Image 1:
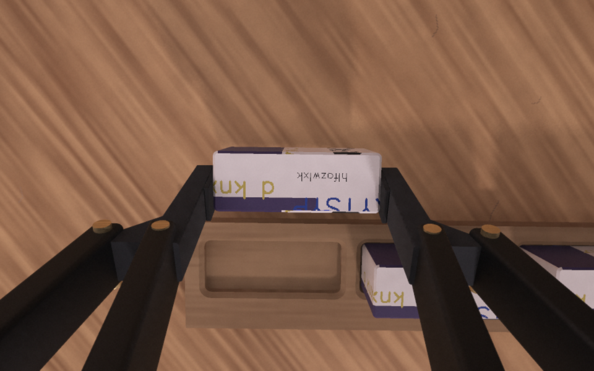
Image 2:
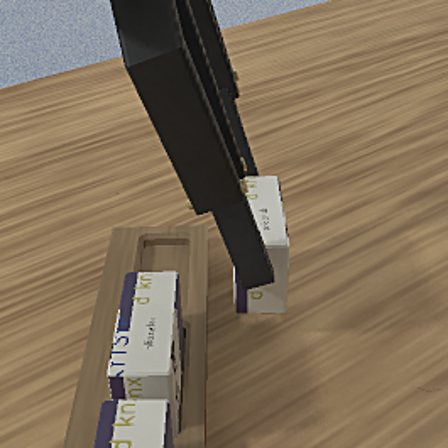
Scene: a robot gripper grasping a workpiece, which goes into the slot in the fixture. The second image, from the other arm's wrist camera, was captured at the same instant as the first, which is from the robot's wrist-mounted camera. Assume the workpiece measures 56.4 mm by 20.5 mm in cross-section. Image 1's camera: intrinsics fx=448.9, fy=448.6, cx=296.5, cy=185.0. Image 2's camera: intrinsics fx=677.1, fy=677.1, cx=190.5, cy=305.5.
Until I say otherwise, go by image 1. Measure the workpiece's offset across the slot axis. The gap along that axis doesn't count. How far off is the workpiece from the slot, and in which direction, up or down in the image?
41 mm up
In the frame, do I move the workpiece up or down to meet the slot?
down
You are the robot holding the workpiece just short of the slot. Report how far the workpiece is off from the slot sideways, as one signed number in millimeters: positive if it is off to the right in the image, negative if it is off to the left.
+10 mm
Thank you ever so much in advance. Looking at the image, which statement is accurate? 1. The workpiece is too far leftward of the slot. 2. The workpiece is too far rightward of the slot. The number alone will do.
2
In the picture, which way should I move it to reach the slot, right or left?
left
